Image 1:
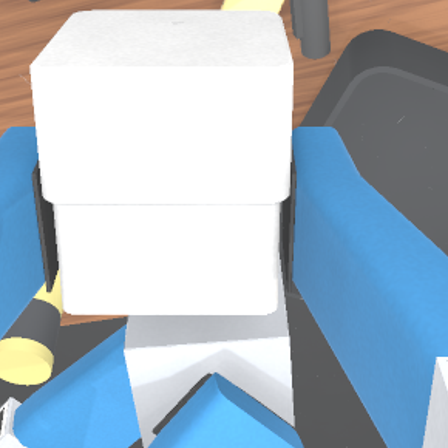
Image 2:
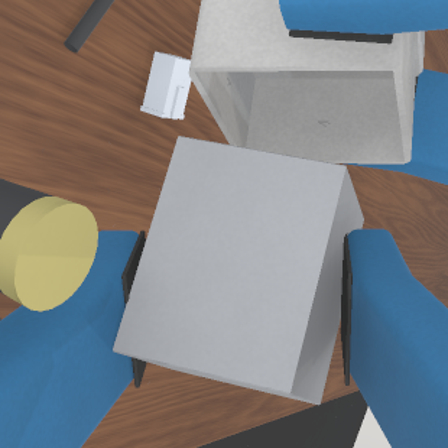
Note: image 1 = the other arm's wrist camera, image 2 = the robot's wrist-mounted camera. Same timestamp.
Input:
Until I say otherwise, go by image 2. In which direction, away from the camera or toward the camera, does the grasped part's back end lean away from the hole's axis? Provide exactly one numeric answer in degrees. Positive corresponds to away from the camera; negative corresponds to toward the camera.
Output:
7
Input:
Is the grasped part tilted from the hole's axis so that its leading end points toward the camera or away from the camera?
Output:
toward
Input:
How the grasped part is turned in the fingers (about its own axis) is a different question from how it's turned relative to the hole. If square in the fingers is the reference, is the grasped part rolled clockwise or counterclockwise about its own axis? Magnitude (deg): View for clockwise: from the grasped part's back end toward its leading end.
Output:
10° counterclockwise
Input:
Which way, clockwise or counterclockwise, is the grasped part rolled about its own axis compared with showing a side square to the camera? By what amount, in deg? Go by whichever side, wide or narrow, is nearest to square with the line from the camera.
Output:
17° counterclockwise
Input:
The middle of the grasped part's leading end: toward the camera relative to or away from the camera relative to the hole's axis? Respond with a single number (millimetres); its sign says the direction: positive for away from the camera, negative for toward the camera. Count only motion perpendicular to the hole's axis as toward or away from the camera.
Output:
7
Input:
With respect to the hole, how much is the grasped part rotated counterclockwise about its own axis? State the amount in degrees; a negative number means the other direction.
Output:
-1
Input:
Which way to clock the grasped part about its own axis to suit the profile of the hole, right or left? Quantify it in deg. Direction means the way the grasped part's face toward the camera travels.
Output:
1° left
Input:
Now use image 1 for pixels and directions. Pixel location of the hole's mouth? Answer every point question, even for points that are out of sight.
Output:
[176, 259]
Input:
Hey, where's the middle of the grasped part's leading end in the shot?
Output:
[206, 288]
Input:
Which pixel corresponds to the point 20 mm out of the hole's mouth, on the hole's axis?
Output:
[178, 348]
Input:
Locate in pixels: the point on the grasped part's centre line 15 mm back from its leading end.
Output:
[213, 342]
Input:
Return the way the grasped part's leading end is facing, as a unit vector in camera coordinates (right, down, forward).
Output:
[-0.08, -0.85, -0.52]
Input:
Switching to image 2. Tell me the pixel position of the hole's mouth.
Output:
[309, 120]
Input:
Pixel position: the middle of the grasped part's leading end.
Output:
[278, 179]
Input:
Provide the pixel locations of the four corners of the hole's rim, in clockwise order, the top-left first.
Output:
[194, 71], [393, 70], [404, 161], [244, 159]
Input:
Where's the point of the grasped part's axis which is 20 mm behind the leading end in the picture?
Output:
[252, 280]
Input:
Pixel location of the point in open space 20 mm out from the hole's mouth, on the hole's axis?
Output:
[298, 219]
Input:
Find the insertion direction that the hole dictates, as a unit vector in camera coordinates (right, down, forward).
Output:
[0.09, -0.94, 0.34]
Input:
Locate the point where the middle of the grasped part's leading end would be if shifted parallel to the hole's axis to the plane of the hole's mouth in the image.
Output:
[284, 133]
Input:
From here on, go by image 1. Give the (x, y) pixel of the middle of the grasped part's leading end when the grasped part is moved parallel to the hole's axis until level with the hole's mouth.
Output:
[205, 244]
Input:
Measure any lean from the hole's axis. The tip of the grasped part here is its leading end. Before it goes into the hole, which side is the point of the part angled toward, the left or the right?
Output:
It's angled toward the left.
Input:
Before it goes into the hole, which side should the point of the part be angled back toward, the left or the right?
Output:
It should be angled back toward the right.
